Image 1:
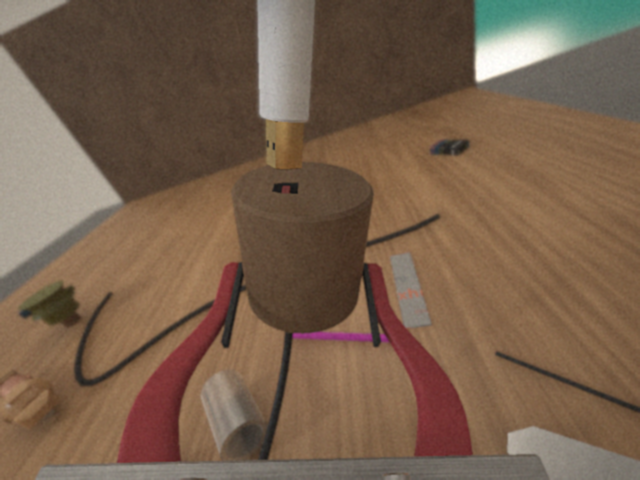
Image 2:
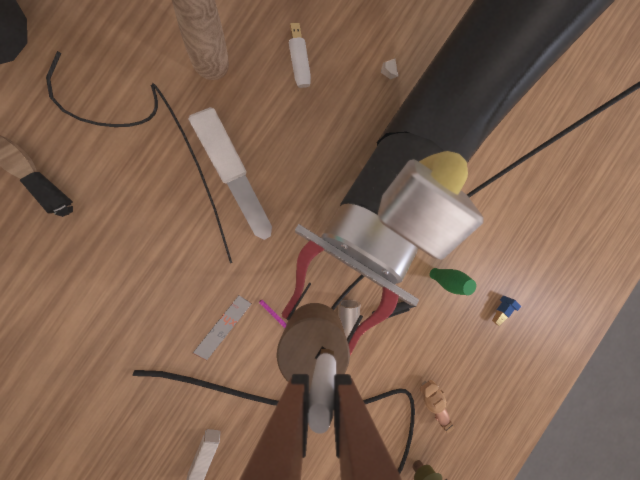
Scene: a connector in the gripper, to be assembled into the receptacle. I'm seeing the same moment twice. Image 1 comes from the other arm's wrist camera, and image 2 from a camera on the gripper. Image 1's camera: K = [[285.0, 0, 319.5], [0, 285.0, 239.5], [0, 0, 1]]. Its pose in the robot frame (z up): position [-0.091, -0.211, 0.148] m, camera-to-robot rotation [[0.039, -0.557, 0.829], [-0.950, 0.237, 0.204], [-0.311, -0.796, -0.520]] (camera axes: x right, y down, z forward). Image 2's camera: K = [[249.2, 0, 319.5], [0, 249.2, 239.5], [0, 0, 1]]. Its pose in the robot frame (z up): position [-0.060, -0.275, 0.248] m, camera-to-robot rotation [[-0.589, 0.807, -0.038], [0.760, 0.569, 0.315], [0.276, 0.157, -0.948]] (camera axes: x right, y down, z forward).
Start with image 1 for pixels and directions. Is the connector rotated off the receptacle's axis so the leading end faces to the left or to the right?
left
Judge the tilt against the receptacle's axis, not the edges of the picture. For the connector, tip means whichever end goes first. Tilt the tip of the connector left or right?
Right
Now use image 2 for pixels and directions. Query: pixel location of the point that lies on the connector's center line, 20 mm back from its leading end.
(325, 375)
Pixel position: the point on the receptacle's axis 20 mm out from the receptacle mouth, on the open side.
(324, 371)
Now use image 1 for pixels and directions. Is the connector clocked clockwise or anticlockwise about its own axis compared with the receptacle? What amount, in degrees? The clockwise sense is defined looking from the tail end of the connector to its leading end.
32.0° anticlockwise
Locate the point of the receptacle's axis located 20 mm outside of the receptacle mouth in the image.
(282, 117)
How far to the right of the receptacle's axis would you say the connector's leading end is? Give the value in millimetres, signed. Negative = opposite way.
0
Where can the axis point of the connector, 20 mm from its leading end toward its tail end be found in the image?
(284, 83)
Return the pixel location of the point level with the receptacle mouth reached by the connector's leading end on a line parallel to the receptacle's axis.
(284, 193)
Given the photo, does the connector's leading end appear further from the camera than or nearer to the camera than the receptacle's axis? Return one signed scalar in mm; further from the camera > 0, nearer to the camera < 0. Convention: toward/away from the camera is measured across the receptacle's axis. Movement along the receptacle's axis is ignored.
-4
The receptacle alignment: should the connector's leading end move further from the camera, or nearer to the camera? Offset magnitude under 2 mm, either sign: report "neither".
further
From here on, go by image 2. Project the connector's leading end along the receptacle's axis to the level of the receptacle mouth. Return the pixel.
(327, 350)
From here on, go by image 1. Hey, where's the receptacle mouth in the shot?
(285, 187)
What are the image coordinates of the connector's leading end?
(282, 166)
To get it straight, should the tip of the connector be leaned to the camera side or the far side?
Lean it 5.9° to the far side.
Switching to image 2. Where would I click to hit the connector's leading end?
(327, 355)
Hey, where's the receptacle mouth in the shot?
(323, 355)
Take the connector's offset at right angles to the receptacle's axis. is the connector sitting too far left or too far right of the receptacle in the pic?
too far right
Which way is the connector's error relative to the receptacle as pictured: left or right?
Right
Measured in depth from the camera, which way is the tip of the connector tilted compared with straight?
Toward the camera
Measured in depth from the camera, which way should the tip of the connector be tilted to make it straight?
Away from the camera
